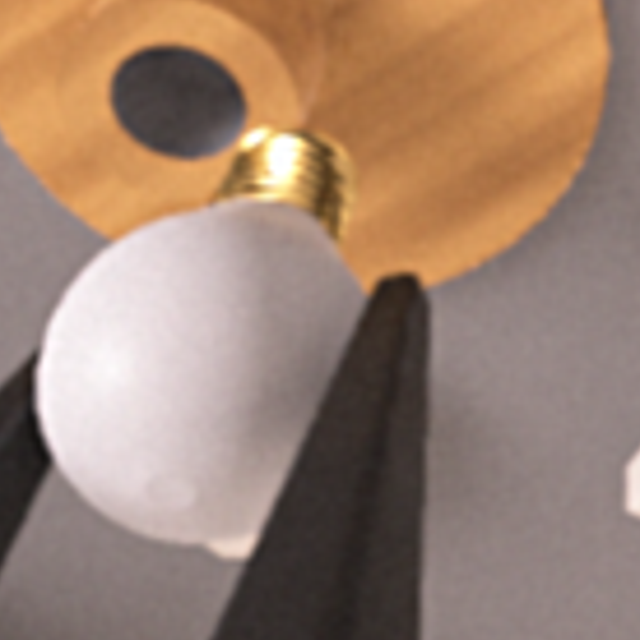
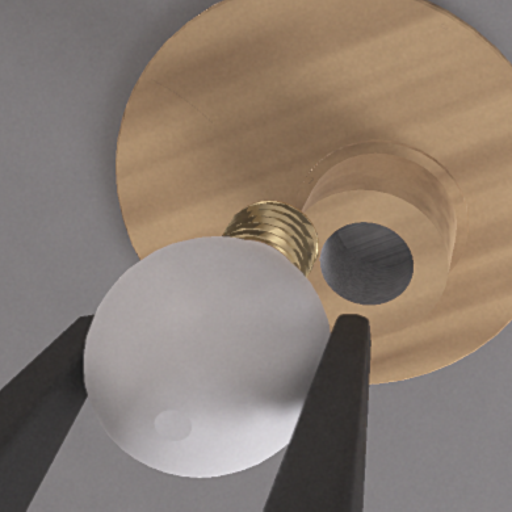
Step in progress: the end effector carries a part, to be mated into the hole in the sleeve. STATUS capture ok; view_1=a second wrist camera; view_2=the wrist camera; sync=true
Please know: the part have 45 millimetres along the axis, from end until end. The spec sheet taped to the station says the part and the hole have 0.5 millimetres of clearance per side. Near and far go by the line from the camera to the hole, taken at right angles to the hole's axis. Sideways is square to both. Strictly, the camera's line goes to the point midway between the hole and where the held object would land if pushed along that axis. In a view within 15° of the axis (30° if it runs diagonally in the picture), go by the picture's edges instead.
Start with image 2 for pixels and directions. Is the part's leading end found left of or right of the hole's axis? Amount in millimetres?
left, 14.5 mm
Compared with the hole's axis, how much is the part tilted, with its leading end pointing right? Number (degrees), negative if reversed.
0
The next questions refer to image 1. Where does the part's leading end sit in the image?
(295, 176)
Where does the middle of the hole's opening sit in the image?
(178, 103)
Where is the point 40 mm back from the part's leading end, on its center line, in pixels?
(188, 444)
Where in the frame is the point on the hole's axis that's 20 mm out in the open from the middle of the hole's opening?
(119, 207)
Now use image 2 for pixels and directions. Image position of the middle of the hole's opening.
(366, 264)
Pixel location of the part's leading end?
(274, 239)
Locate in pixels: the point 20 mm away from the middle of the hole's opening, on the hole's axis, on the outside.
(343, 331)
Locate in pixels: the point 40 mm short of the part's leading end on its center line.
(188, 396)
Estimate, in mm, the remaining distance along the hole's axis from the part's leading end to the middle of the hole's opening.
7.3 mm
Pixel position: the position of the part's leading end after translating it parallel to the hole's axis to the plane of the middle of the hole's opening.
(285, 218)
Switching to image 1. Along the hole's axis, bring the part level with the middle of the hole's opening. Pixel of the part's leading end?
(310, 140)
